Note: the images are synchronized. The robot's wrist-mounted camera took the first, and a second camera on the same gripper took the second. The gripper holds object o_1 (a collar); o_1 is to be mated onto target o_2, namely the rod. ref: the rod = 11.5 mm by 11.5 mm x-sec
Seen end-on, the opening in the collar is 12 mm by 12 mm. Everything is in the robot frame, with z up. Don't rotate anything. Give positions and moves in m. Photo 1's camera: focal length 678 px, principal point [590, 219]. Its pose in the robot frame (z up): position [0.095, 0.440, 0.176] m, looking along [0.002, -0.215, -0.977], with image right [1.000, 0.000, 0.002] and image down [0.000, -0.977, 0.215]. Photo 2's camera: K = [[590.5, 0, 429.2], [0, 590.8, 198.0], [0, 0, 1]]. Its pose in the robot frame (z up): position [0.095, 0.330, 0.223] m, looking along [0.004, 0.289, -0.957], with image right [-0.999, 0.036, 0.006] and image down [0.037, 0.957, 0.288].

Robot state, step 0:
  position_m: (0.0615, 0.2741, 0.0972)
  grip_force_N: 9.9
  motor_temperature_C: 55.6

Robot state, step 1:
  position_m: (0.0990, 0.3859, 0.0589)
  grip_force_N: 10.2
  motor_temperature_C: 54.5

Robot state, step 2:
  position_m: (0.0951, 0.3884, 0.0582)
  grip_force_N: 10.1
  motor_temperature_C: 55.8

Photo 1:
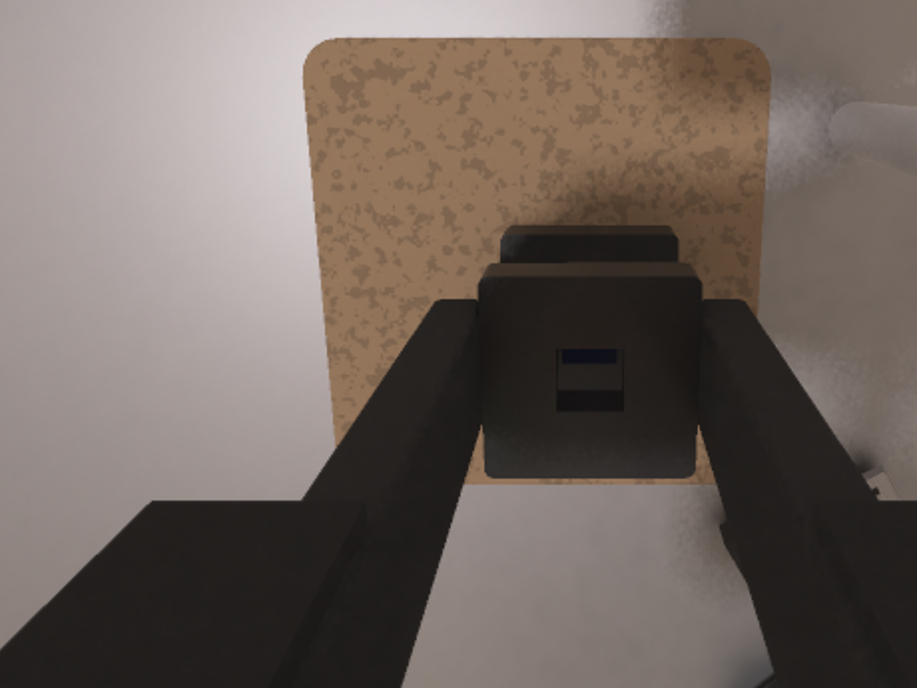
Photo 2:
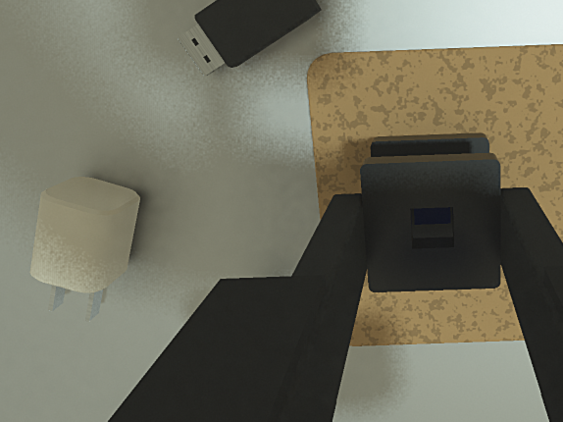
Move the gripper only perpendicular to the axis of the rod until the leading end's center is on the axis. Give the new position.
(0.0950, 0.3883, 0.0582)
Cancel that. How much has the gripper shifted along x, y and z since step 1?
(-0.0039, 0.0025, -0.0007)
